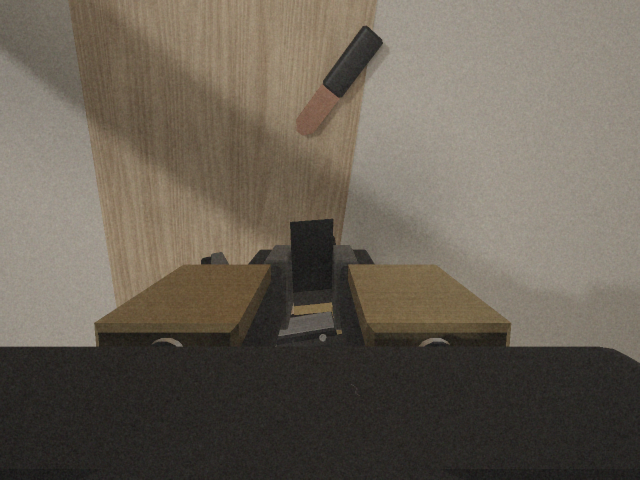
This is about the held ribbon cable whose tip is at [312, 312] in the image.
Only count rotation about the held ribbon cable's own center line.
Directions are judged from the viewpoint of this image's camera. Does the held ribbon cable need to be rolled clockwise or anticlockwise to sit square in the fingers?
clockwise

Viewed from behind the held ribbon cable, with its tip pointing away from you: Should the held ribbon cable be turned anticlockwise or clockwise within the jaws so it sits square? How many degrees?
clockwise, 9°

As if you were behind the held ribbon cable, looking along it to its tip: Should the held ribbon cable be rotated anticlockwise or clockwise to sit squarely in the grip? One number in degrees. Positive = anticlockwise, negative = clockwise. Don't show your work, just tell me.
-9
